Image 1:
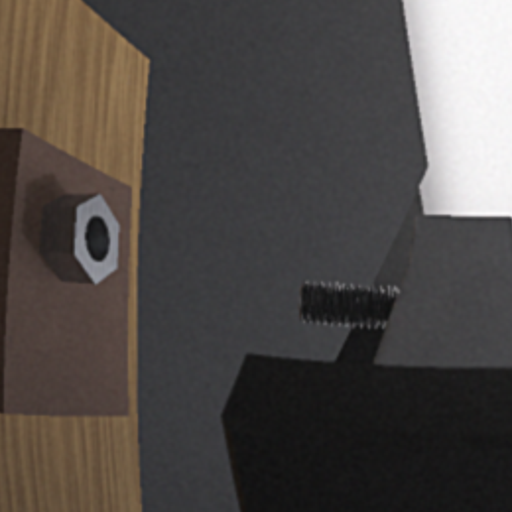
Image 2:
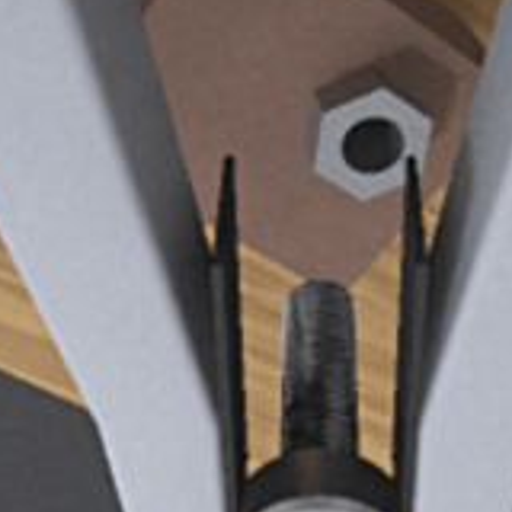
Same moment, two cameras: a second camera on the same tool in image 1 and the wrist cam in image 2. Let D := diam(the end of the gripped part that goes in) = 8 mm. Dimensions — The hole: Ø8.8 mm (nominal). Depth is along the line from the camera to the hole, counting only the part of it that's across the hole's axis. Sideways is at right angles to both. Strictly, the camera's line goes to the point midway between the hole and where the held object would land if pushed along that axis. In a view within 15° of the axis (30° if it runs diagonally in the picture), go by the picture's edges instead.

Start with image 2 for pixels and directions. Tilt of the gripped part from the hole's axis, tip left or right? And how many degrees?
Right, 10°
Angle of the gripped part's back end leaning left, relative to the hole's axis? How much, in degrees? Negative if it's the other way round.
10
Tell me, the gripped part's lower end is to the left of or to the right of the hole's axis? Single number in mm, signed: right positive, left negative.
-12.9
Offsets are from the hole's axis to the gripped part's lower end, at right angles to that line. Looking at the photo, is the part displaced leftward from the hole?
Yes
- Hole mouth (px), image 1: [97, 238]
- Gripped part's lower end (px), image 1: [302, 301]
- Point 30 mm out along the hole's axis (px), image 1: [248, 239]
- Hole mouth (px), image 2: [373, 145]
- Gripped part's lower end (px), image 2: [319, 305]
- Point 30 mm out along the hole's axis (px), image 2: [425, 262]
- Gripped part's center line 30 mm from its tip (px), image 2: [319, 498]
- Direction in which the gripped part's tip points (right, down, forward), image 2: [0.00, -0.73, 0.68]
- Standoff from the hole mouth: 36.4 mm
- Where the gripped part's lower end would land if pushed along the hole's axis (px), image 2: [273, 155]
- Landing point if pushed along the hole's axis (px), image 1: [119, 299]
